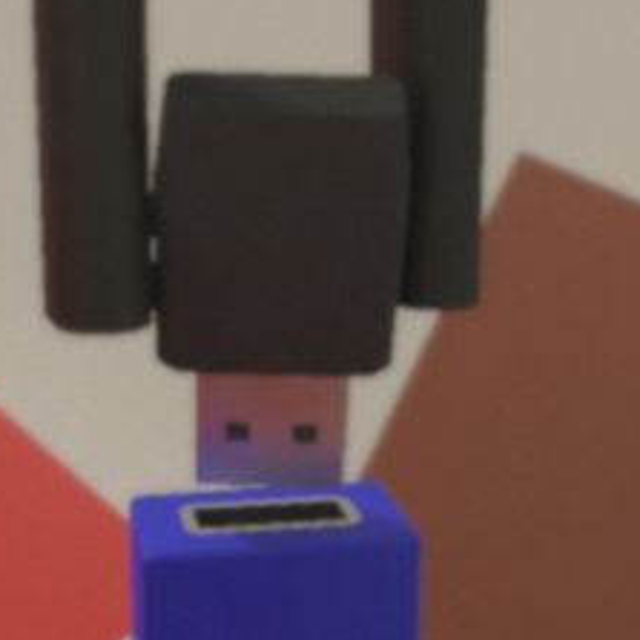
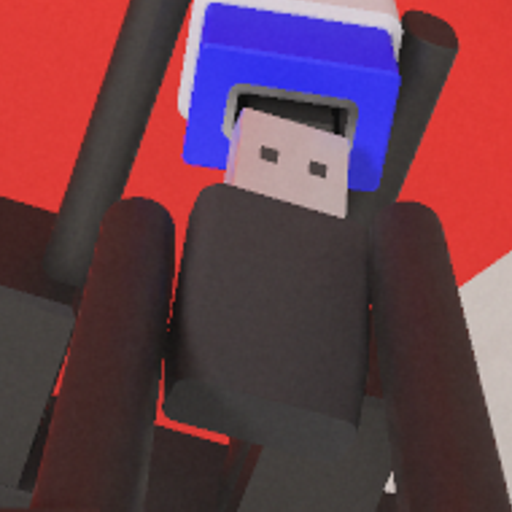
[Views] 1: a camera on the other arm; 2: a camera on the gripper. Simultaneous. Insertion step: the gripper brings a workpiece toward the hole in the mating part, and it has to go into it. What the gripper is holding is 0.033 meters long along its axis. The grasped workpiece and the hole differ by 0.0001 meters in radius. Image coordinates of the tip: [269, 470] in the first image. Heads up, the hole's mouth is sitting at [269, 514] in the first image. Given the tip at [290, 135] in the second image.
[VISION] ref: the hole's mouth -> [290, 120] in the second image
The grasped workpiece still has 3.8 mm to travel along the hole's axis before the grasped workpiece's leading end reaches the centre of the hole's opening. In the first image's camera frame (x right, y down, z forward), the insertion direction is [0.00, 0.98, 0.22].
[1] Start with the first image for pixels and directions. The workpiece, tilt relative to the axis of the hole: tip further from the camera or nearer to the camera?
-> Further
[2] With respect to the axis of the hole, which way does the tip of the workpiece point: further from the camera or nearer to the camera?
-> Further
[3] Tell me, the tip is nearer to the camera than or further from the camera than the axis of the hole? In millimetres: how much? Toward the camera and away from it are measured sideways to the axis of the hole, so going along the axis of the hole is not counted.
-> 0 mm
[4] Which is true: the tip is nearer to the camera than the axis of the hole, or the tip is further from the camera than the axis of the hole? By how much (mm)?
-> 0 mm
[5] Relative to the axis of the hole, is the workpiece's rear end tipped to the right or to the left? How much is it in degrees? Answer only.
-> Right, 2 degrees
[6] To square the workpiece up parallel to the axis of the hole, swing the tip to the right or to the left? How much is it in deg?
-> Right, 2 degrees
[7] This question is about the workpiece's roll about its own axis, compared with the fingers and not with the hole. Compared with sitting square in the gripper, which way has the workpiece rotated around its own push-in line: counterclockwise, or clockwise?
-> It has rotated clockwise, by 18 degrees.
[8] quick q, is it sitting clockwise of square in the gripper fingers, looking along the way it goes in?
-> yes
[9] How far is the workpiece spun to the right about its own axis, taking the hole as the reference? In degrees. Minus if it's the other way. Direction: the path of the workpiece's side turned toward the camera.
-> -10
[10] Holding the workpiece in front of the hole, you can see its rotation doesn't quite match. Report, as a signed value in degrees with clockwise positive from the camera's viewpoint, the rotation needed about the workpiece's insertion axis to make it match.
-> -10 degrees
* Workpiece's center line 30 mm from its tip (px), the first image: [281, 137]
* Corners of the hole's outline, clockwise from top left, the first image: [191, 509], [336, 500], [349, 520], [199, 529]
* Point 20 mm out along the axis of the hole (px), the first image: [269, 275]
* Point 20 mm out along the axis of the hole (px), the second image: [293, 211]
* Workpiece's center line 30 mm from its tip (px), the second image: [263, 386]
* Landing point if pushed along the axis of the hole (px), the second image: [290, 119]
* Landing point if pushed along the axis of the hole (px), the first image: [269, 514]
